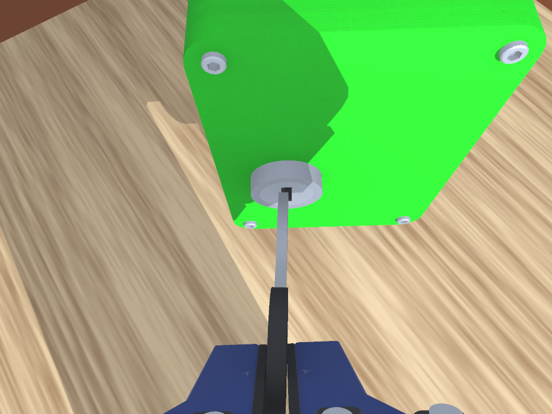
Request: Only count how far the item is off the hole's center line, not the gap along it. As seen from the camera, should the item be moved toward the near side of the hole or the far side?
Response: far
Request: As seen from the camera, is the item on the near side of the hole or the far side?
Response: near
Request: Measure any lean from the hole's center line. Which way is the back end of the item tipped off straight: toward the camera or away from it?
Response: The back end is tipped toward the camera.
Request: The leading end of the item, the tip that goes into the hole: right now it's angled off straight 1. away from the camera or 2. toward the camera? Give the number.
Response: 1
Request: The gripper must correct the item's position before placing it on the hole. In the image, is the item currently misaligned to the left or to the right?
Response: To the left
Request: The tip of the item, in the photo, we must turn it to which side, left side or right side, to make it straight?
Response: left
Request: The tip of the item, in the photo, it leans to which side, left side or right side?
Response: right
